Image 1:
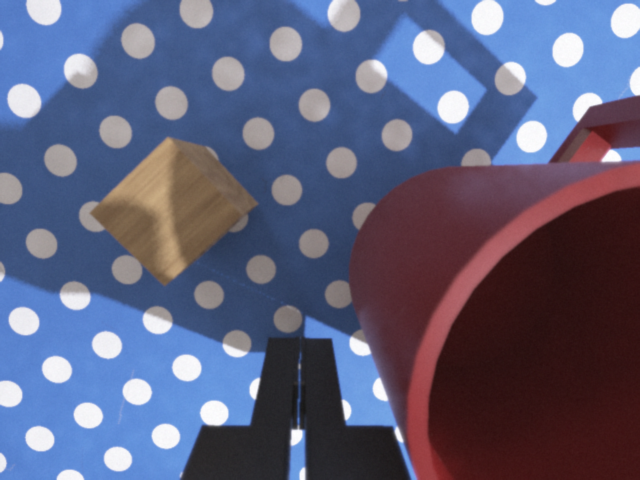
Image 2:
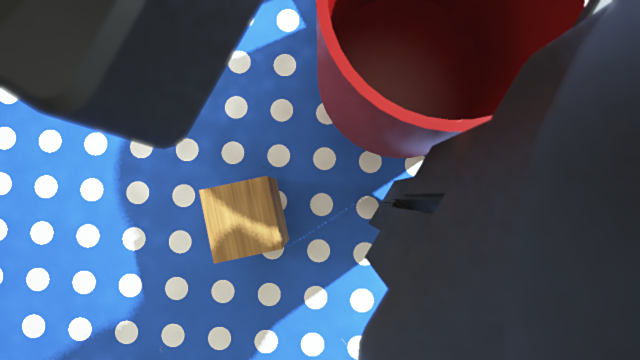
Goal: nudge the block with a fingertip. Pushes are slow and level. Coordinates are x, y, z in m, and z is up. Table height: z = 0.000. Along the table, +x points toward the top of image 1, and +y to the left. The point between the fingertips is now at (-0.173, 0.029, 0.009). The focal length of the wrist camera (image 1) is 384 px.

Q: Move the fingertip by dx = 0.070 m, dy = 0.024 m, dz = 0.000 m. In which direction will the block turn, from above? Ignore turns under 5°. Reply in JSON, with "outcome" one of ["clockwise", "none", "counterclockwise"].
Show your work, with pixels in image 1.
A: The push goes from (300, 355) to (230, 172).
In image 1, it goes mostly up.
The center of mass is at (187, 207). Projected to the push's height, it's at (196, 204).
The push's line passes right of the center of mass.
Pushing up, right of the center of mass, turns it counterclockwise.
Answer: {"outcome": "counterclockwise"}

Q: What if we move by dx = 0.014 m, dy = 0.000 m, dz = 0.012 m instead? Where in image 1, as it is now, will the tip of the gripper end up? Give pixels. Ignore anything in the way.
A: (299, 335)
